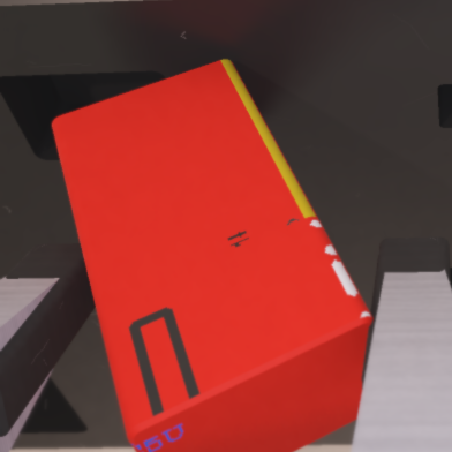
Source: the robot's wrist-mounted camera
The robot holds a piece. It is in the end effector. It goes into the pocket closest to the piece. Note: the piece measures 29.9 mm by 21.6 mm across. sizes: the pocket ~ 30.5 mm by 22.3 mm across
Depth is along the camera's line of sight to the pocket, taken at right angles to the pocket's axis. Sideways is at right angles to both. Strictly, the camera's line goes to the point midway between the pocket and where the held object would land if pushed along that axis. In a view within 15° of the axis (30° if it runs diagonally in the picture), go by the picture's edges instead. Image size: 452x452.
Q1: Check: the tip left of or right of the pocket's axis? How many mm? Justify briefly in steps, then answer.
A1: Tip at (159, 132), pocket at (97, 118)
Gap along the axis ≈ 8.2 mm
Pushed straight in, it lands at (170, 98)
Its miss has a component of 62.1 px right
Scale that way ≈ 5.77 px/mm
Offset = 62.1 / 5.77 = 10.8 mm
So: Right, 10.8 mm
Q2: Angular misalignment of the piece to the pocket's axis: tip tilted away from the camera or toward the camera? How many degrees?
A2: Away, 16°
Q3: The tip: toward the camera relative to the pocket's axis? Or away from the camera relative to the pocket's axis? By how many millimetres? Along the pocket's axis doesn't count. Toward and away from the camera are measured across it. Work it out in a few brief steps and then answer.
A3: Tip at (159, 132), pocket at (97, 118)
Gap along the axis ≈ 8.2 mm
Pushed straight in, it lands at (170, 98)
Its miss has a component of 41.2 px toward the camera
Scale that way ≈ 3.69 px/mm
Offset = 41.2 / 3.69 = 11.2 mm
So: Toward, 11.2 mm
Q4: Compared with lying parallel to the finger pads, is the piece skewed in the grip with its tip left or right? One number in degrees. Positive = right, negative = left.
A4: -28
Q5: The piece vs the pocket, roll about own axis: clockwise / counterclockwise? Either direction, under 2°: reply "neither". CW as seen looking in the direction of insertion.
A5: neither
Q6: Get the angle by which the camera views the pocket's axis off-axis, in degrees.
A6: 50°
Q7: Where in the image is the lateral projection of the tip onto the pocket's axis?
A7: (83, 151)
